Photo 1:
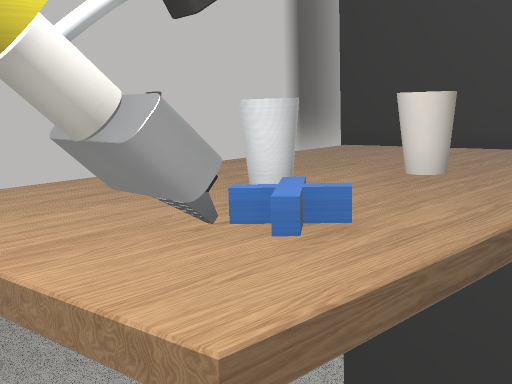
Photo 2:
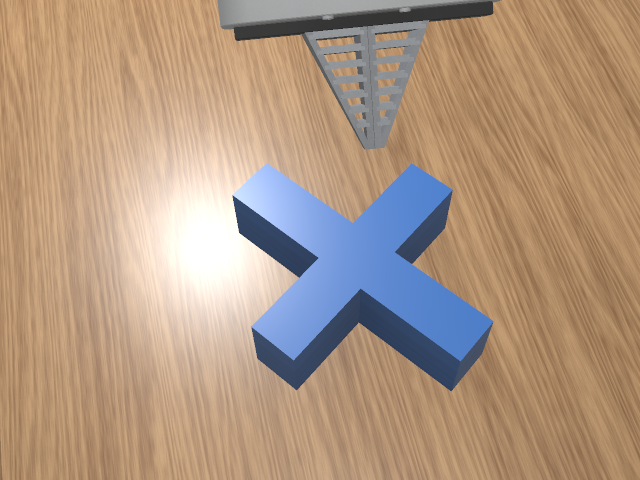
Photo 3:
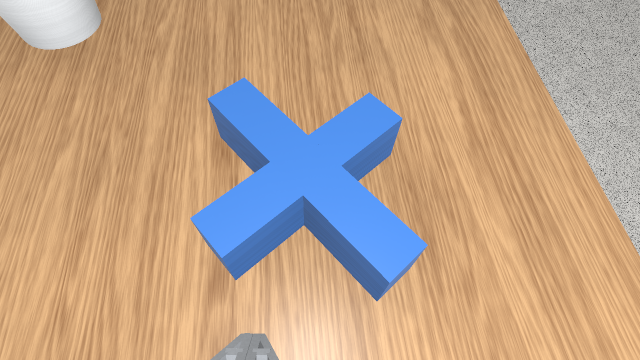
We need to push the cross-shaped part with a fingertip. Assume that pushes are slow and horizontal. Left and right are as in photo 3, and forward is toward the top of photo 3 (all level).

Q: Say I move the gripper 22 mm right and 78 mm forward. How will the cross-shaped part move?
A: It slides along with almost no turn.

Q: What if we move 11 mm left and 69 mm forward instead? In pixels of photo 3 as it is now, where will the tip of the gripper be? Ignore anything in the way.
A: (243, 186)
